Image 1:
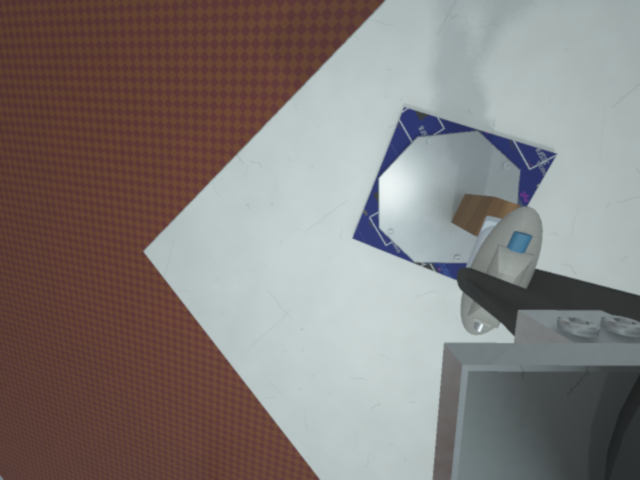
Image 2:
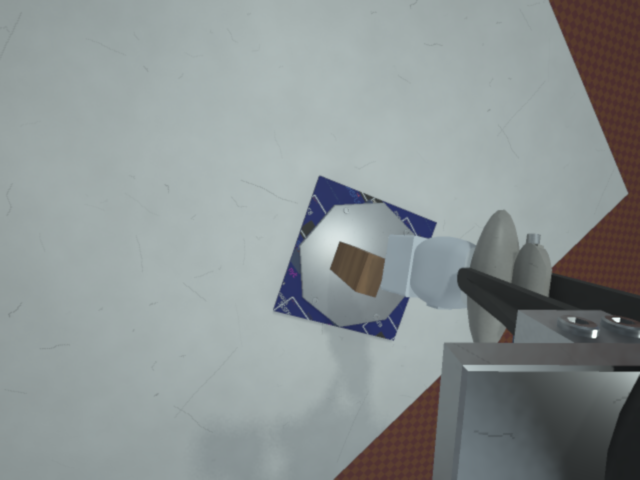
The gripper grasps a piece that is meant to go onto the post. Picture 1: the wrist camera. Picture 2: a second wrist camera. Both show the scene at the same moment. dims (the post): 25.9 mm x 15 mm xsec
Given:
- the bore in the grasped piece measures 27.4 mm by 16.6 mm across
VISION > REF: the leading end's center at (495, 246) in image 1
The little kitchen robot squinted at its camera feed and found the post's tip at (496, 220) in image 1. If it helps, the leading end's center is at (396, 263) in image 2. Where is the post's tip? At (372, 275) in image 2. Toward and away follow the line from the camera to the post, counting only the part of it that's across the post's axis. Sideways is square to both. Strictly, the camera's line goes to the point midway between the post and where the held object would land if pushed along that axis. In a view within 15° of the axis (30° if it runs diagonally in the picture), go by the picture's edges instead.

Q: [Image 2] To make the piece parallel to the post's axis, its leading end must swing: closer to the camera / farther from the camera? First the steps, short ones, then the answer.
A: Leading end at (396, 263)
50 mm back along its center line: (492, 280)
If it were straight, that would be at (464, 291)
The difference has a component of 26.3 px farther from the camera
At about 2.07 px/mm, that's 26.3 / 2.07 = 12.7 mm
Its tail end leans asin(12.7 / 50) = 15° that way, so its leading end points closer to the camera
Answer: Farther
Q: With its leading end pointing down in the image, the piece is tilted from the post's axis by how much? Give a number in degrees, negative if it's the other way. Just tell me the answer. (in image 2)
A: +11
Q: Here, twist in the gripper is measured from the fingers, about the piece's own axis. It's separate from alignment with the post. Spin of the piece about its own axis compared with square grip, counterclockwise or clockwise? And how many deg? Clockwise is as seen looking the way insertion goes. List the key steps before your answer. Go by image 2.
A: Across its leading end, its midline runs from (392, 290) to (400, 237)
Square in the fingers, that would run from (396, 290) to (397, 236)
So it's rolled about 11° clockwise
Answer: Clockwise, 11°
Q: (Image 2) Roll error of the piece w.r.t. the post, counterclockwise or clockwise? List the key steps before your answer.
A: Across its leading end, its midline runs from (392, 290) to (400, 237)
Matched to the post, that would run from (390, 290) to (403, 237)
So it's rolled about 7° counterclockwise
Answer: Counterclockwise
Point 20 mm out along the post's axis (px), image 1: (511, 225)
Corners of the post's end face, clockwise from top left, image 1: (494, 196), (520, 205), (498, 244), (473, 235)
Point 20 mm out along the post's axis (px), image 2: (387, 285)
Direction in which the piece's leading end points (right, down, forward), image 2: [-0.52, -0.05, 0.85]
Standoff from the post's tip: 19.4 mm
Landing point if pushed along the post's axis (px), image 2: (381, 257)
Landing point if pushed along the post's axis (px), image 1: (483, 239)
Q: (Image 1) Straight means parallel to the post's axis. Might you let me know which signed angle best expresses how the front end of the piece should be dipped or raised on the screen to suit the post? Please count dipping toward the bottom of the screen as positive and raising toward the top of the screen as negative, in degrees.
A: +10°
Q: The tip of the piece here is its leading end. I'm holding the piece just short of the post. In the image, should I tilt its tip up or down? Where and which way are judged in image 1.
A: Down
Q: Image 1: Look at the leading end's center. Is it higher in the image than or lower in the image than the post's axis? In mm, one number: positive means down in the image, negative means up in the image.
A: +13.2
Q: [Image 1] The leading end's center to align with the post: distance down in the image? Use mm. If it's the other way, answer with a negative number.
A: -13.2
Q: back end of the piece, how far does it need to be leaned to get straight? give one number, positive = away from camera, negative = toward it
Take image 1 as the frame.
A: +16°
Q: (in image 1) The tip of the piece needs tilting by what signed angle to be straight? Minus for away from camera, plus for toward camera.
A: +16°
